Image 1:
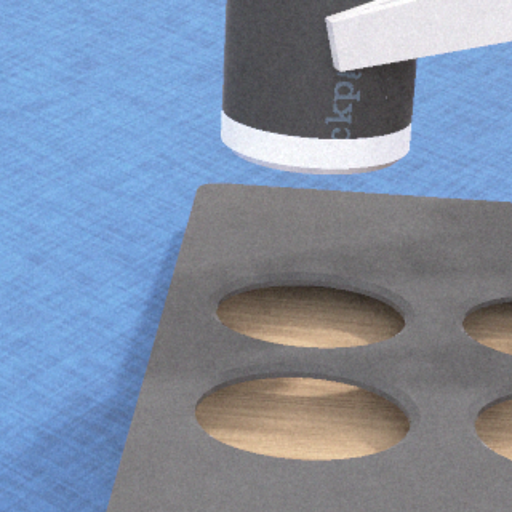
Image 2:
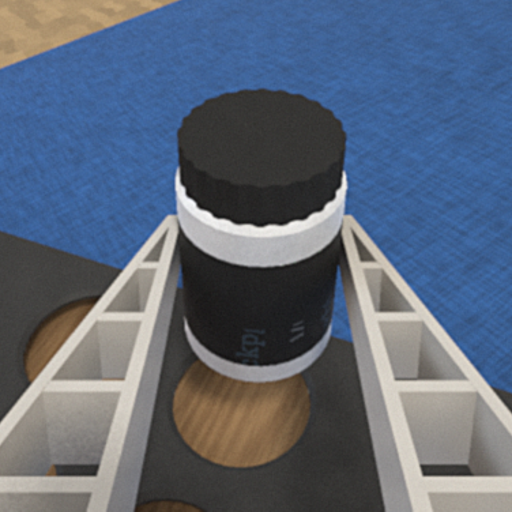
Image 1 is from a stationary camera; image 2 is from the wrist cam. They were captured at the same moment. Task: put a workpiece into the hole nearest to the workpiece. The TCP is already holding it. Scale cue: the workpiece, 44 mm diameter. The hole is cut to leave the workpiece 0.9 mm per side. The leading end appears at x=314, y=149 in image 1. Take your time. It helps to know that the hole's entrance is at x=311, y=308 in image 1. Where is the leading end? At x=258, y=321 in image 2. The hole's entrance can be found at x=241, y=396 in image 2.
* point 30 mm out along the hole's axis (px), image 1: x=318, y=187
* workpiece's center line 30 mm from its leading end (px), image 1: x=323, y=19
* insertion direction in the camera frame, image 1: [-0.06, 0.89, 0.44]
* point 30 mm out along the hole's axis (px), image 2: x=241, y=337
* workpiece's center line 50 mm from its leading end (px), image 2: x=260, y=194
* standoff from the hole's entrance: 0.038 m
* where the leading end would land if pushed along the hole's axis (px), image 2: x=256, y=397
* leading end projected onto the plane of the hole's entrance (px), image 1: x=305, y=300
